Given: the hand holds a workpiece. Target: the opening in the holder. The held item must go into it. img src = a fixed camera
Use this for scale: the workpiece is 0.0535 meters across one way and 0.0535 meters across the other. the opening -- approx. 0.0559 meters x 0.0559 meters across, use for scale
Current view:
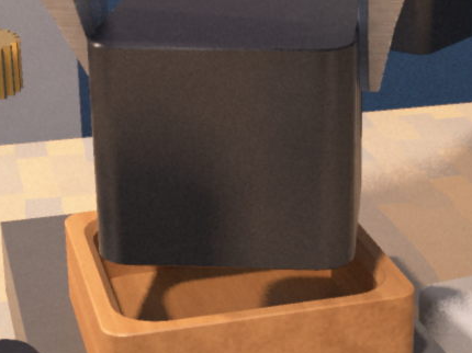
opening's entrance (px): [229, 250]
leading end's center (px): [237, 218]
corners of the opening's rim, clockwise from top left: [87, 219], [311, 193], [388, 286], [126, 322]
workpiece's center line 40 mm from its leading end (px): [233, 44]
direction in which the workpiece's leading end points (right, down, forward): [0.01, 0.95, 0.31]
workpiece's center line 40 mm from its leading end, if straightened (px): [233, 44]
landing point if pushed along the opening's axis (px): [238, 253]
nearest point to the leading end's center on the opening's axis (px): [228, 215]
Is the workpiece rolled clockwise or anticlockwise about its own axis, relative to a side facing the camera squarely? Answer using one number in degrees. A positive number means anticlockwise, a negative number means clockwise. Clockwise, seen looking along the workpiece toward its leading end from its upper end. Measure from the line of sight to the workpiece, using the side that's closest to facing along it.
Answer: -8
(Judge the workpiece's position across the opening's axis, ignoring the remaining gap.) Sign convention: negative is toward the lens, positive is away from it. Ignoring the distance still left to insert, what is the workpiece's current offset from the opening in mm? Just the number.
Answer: -1.9
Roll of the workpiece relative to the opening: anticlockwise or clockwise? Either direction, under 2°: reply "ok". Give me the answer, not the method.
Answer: clockwise
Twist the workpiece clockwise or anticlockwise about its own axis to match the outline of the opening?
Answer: anticlockwise
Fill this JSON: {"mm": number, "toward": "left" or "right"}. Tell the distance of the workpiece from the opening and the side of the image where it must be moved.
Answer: {"mm": 2.1, "toward": "left"}
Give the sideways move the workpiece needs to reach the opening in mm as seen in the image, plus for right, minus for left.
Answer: -2.1 mm
